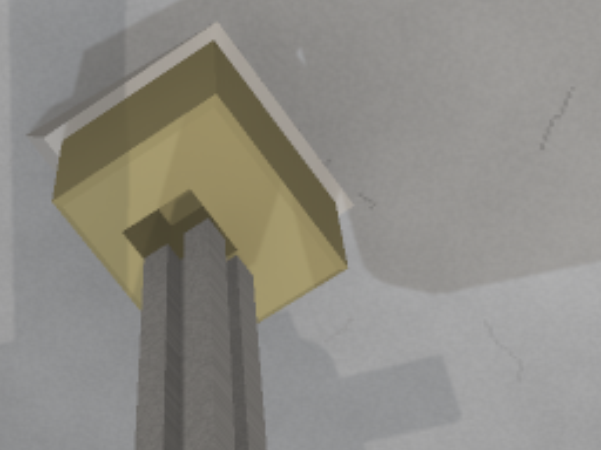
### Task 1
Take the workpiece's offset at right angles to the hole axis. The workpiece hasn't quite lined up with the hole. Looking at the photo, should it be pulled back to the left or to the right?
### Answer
It should be pulled back to the left.

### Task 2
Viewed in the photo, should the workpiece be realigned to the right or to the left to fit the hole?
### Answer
Left

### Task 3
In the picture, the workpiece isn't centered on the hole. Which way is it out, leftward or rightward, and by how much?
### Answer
Rightward, 2.4 mm

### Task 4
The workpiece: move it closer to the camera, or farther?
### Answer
Closer

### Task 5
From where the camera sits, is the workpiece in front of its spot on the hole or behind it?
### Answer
behind
